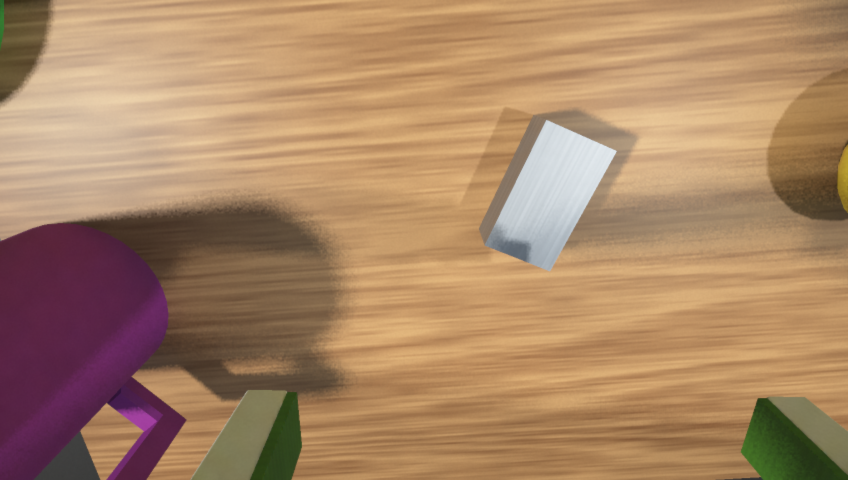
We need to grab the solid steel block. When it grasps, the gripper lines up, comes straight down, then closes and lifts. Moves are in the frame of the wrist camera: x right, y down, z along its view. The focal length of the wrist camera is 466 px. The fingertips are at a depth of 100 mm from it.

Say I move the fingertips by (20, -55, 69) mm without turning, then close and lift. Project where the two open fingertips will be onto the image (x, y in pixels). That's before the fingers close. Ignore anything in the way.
(407, 193) and (672, 197)

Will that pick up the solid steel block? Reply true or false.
true
